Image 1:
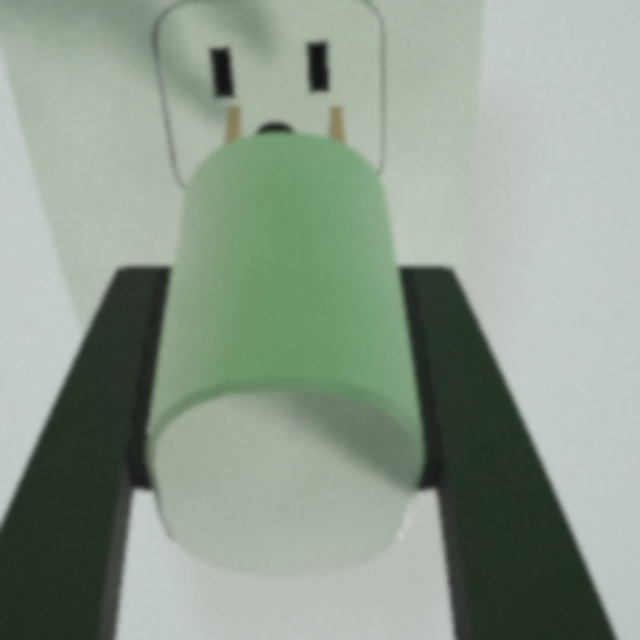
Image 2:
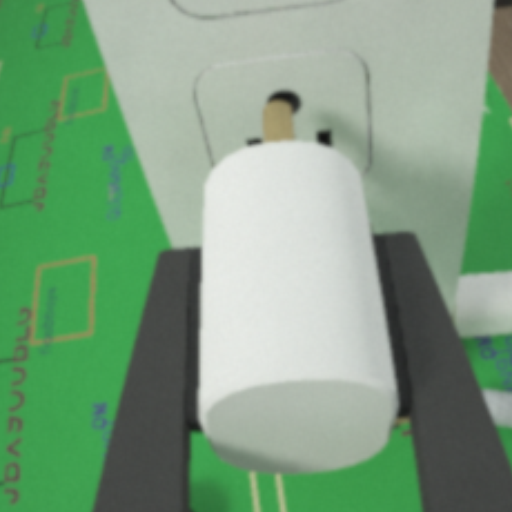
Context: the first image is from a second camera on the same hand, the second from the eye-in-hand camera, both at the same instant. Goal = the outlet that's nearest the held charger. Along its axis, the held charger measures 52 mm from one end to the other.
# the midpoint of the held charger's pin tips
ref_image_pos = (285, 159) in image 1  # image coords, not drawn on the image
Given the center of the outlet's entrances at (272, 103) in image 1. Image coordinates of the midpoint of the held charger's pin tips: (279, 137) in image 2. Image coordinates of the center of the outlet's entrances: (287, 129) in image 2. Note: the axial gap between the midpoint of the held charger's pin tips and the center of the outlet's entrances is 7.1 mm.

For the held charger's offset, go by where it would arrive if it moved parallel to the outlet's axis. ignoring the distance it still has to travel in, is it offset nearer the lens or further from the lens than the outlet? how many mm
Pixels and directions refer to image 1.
further from the lens, 4.5 mm
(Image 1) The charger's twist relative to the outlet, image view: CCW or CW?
CW
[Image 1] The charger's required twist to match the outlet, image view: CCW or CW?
CCW
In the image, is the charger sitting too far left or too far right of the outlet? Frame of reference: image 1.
Right
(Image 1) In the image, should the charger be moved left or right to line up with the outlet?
Left
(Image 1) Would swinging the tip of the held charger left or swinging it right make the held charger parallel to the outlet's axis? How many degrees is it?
0.0°
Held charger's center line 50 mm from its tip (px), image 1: (285, 476)
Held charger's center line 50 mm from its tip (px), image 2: (299, 416)
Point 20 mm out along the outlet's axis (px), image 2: (295, 211)
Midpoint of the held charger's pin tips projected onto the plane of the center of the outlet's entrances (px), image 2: (277, 110)
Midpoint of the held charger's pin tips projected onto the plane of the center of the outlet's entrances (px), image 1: (285, 131)
